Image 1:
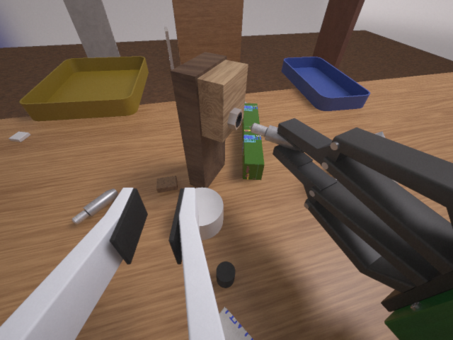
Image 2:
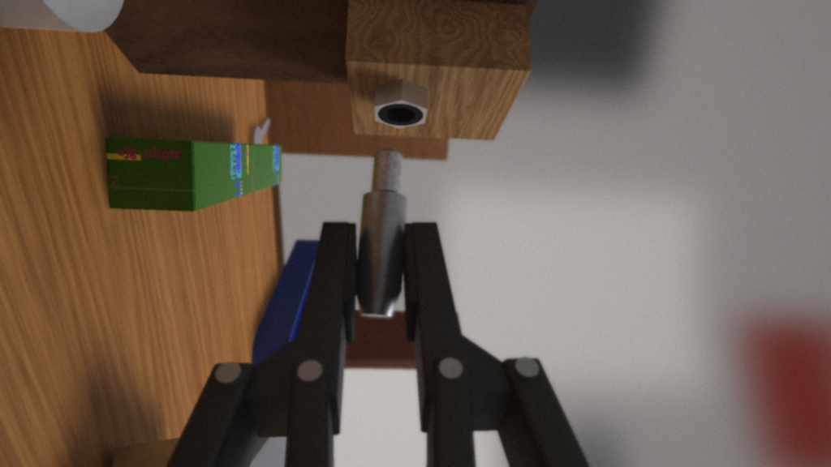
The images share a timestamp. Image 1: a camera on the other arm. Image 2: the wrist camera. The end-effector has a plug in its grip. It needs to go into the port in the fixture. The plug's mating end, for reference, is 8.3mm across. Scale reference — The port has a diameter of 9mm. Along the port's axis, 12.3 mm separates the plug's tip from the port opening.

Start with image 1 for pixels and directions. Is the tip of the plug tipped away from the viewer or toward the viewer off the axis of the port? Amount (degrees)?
Toward, 1°

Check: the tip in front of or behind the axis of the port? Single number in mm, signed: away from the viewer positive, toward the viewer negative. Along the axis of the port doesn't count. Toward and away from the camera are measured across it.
+1.4

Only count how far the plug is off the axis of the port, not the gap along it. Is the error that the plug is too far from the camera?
Yes

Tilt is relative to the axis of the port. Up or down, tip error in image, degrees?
Up 2°

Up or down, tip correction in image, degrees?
Down 2°

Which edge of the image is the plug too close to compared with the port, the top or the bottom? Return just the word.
bottom

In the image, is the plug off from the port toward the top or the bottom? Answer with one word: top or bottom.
bottom

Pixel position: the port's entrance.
(238, 120)

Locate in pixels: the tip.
(251, 127)

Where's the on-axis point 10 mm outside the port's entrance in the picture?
(249, 123)

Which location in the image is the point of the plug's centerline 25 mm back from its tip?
(280, 136)

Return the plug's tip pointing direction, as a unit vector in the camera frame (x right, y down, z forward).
[-0.89, -0.36, 0.27]

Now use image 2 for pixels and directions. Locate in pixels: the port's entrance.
(400, 115)

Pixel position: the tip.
(388, 152)

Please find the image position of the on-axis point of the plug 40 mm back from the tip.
(378, 290)

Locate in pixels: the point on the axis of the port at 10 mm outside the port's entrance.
(399, 146)

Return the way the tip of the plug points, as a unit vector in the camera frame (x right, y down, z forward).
[0.06, -0.96, 0.26]

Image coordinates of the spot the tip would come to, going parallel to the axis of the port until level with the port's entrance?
(390, 113)

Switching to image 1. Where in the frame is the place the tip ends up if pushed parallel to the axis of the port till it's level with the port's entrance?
(238, 123)

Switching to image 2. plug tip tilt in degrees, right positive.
2

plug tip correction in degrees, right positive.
-2

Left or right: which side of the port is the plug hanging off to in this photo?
left
